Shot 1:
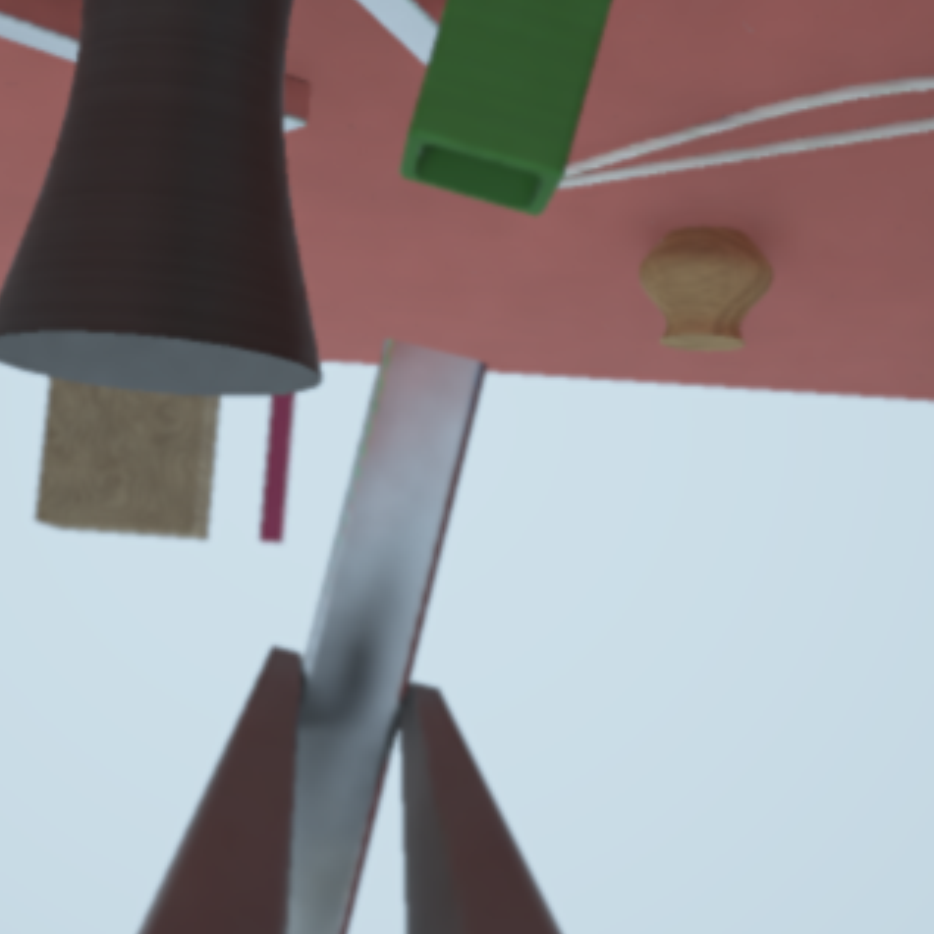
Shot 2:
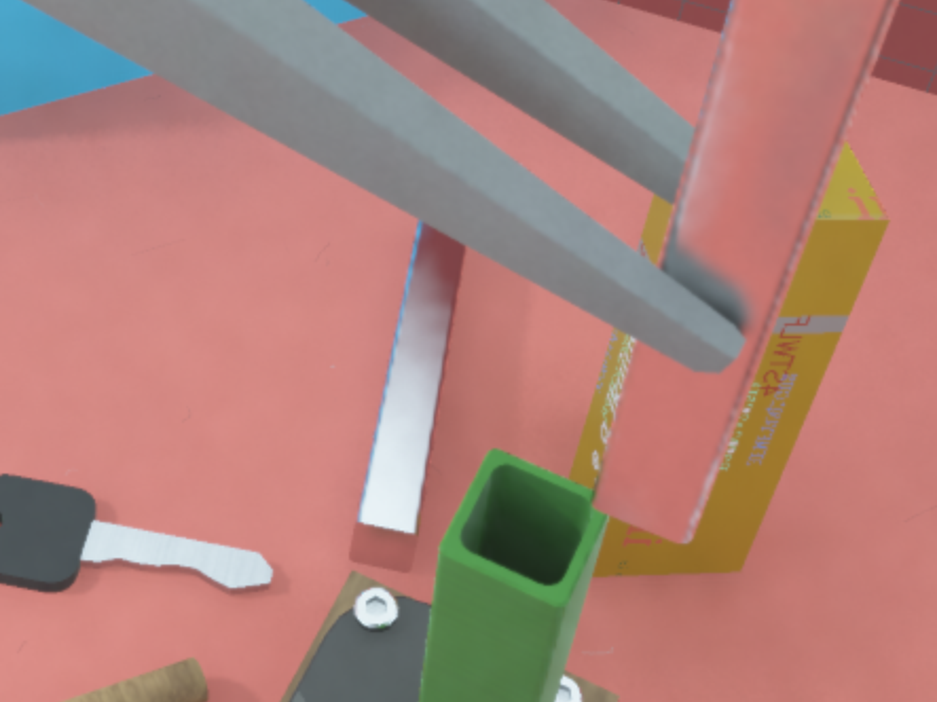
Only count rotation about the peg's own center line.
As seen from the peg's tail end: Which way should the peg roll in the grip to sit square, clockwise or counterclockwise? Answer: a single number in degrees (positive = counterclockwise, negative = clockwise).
-4.7
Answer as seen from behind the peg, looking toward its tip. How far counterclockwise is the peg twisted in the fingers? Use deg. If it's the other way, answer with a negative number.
4.7
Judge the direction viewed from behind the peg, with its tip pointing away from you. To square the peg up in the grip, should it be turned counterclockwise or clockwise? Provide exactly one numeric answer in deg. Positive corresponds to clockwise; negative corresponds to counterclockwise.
4.7
